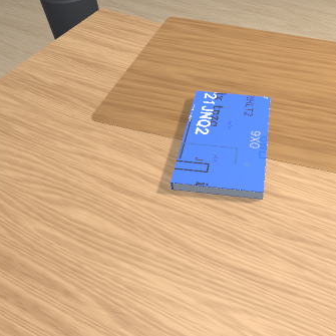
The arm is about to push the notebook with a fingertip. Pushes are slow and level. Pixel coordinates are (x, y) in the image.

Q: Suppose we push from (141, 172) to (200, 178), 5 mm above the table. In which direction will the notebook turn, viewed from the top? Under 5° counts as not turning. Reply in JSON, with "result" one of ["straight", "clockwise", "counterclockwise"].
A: {"result": "counterclockwise"}
